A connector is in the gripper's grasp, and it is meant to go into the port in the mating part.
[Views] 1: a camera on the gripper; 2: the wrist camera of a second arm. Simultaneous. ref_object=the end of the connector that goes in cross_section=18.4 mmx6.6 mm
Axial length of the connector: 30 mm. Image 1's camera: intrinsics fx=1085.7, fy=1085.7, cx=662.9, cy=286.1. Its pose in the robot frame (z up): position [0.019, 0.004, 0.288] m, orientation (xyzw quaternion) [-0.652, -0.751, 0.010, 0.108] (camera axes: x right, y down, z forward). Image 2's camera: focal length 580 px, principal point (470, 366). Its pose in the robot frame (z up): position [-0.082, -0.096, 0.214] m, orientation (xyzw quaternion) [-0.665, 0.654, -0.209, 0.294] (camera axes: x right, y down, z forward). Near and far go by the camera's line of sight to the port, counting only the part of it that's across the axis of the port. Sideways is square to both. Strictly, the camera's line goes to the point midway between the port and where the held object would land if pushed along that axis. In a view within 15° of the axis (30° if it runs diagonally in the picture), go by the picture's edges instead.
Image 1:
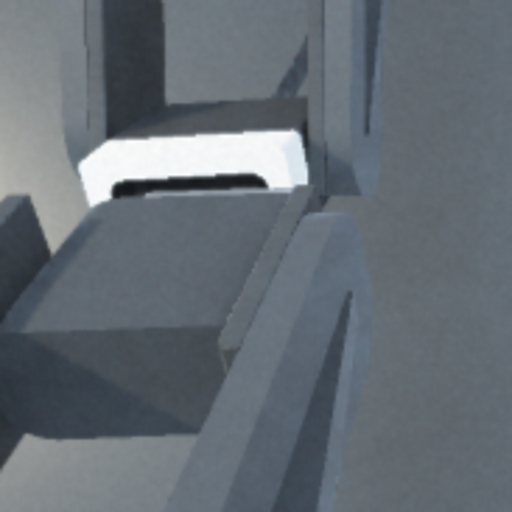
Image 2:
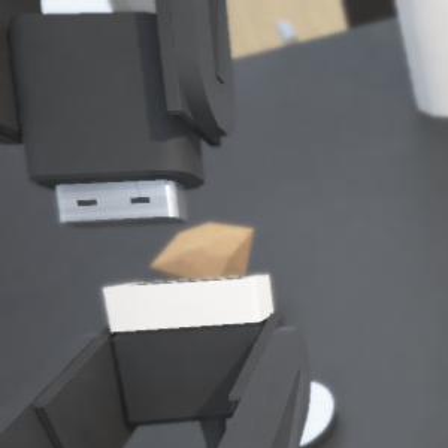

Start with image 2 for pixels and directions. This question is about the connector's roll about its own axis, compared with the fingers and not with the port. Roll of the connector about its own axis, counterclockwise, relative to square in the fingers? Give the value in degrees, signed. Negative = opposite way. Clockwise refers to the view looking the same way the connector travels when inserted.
0
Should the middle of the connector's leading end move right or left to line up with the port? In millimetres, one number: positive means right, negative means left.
8.3
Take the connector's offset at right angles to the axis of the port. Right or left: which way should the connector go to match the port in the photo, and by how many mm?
Right, 8.3 mm
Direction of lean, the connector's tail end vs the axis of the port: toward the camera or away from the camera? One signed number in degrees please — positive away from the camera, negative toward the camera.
6
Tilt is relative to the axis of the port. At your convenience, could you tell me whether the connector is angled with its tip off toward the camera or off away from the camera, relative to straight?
Toward
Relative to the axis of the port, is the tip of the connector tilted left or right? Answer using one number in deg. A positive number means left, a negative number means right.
3
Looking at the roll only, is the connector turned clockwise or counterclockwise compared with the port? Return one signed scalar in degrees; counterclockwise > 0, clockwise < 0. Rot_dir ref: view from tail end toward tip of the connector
-2
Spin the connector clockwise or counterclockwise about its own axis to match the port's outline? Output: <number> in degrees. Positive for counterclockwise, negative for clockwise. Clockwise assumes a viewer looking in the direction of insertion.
2
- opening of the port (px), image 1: (193, 204)
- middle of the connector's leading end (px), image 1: (229, 215)
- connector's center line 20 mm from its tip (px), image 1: (170, 317)
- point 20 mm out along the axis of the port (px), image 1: (127, 276)
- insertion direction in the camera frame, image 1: [-0.05, -0.44, 0.90]
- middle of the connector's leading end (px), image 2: (126, 223)
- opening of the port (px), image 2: (191, 281)
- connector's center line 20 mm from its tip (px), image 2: (111, 98)
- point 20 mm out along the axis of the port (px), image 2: (172, 160)
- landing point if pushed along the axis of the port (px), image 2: (137, 285)
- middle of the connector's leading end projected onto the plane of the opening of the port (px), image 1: (256, 182)
